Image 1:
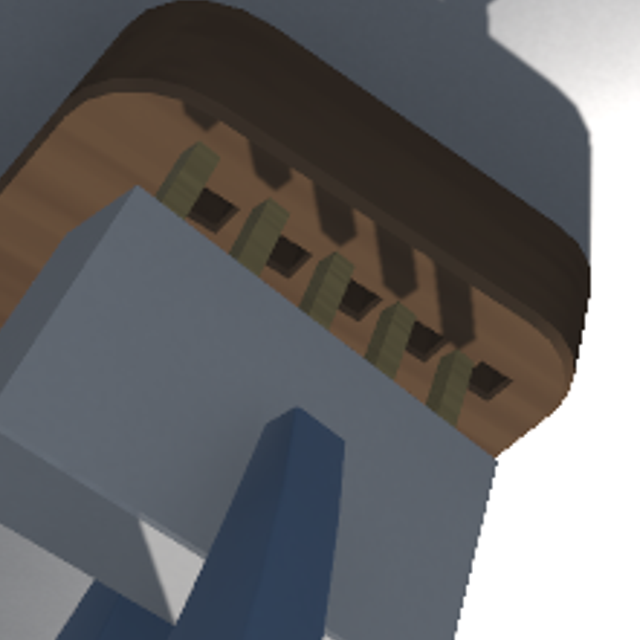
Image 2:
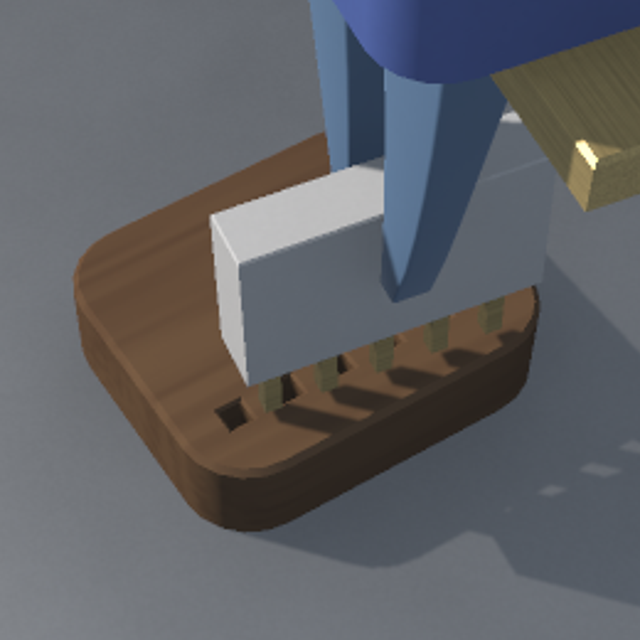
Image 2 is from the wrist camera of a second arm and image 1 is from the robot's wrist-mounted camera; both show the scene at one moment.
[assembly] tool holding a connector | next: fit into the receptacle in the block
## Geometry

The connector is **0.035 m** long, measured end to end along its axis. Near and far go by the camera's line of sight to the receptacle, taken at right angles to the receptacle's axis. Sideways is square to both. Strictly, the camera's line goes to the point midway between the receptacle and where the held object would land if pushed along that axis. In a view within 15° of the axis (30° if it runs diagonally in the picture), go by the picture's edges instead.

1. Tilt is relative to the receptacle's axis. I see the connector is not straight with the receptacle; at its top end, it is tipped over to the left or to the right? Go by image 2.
It is tipped to the left.
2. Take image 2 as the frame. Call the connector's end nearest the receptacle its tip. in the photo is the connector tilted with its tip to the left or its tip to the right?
right
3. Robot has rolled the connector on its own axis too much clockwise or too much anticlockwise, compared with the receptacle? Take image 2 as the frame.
clockwise
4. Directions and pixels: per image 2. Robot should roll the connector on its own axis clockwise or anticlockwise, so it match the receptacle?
anticlockwise
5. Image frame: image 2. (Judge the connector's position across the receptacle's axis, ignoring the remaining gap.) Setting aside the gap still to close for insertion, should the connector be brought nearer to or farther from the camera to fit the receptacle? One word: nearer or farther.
farther
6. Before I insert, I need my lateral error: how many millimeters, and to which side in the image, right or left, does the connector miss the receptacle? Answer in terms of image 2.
5.9 mm, right
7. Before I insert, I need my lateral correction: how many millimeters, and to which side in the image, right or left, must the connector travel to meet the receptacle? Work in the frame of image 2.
5.9 mm, left
